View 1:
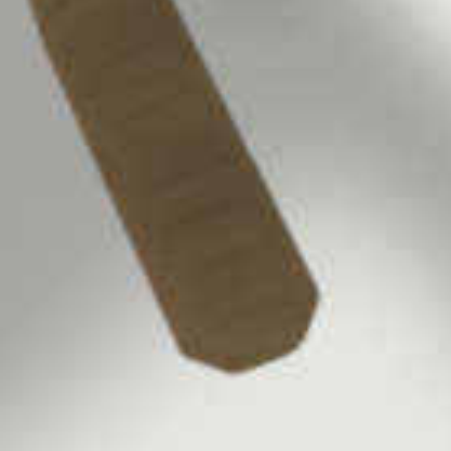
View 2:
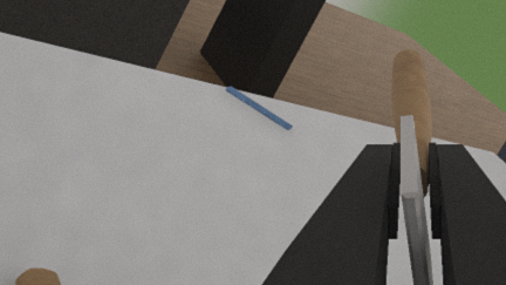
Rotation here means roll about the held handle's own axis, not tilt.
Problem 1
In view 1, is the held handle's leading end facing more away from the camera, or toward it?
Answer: Toward
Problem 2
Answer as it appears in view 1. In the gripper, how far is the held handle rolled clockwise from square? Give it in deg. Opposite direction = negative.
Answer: 7
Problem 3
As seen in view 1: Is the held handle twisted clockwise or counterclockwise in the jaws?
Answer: Clockwise
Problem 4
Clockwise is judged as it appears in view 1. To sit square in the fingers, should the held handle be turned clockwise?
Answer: No
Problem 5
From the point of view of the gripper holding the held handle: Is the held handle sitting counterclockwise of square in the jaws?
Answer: Yes
